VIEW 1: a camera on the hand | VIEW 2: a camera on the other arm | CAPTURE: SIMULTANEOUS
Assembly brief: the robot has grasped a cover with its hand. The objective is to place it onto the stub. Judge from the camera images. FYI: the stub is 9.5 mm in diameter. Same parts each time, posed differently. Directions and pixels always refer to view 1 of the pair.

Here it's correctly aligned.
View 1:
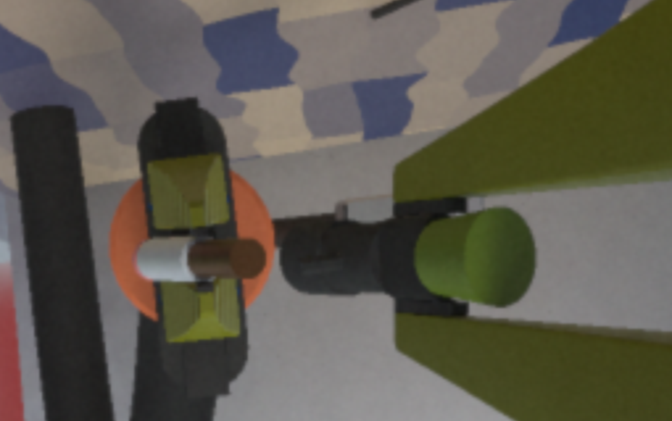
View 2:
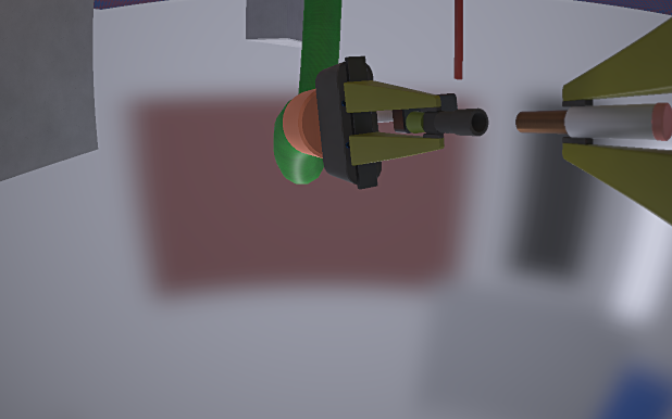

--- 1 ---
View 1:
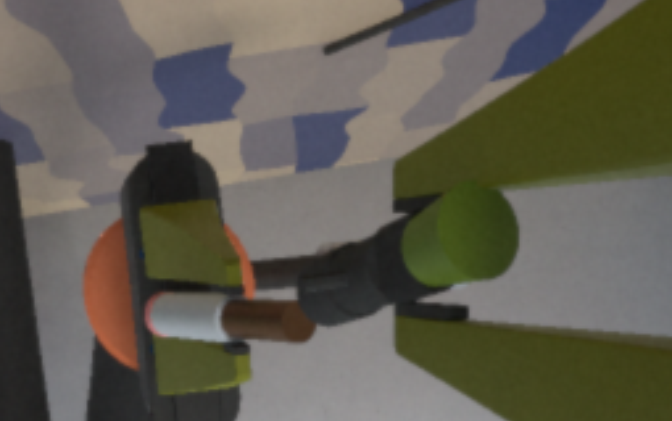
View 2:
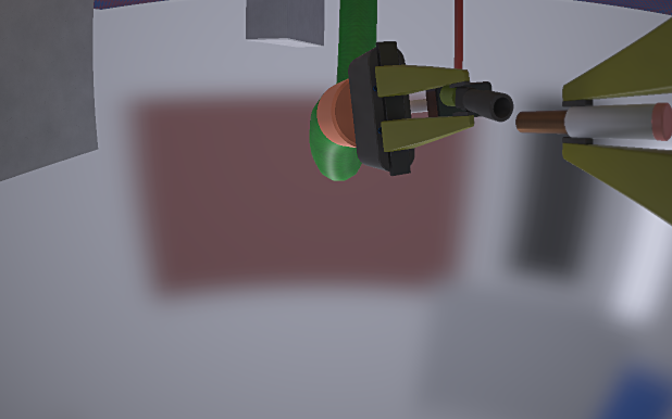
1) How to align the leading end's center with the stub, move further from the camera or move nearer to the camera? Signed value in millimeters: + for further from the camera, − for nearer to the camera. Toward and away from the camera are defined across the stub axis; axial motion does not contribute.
4.3

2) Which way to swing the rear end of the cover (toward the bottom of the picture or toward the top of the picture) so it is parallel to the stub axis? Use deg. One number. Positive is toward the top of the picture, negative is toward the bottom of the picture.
-8
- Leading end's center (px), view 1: x=327, y=291

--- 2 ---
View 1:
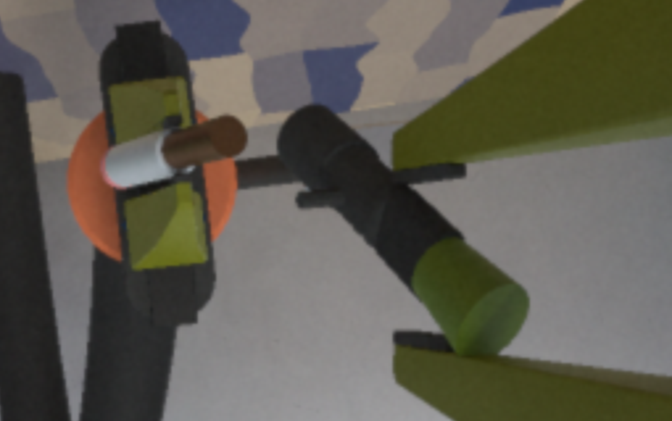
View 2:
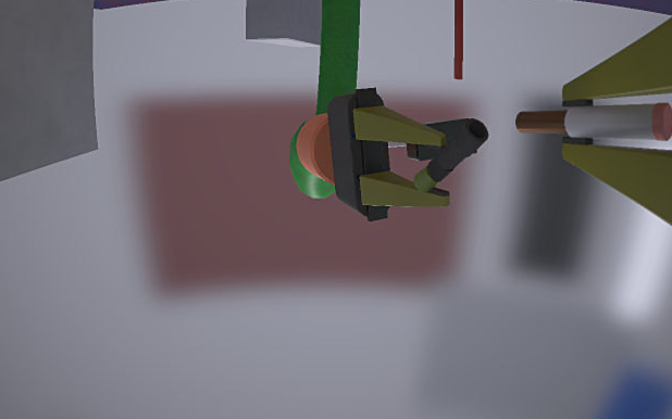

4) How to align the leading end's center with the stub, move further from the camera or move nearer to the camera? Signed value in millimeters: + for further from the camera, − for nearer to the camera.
-1.7

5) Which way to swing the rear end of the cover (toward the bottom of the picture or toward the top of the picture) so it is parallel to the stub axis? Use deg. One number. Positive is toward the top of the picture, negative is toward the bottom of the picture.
32
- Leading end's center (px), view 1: x=307, y=136

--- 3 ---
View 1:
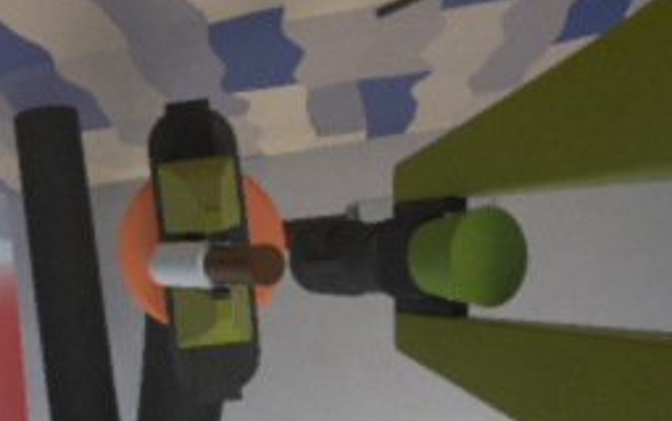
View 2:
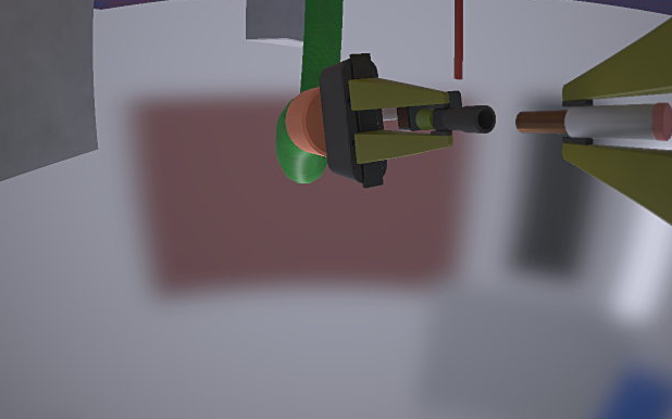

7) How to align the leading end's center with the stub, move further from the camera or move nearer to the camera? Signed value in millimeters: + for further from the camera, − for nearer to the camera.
0.0

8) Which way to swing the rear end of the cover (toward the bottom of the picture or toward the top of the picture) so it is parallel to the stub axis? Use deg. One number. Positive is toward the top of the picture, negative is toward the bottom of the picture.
0
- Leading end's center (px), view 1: x=319, y=258

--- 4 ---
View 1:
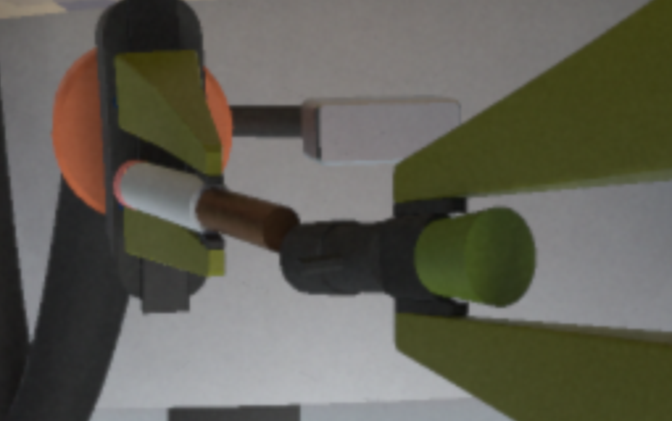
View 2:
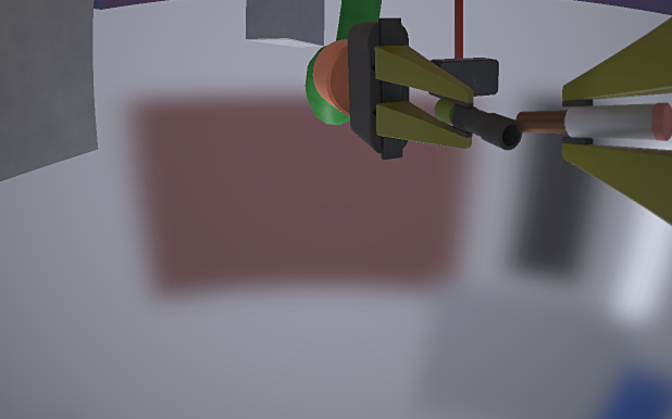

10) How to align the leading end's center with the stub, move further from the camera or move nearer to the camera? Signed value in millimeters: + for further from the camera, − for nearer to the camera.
-6.8

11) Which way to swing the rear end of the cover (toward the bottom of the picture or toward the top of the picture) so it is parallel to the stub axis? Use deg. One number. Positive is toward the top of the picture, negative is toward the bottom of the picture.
-9
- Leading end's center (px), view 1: x=309, y=258
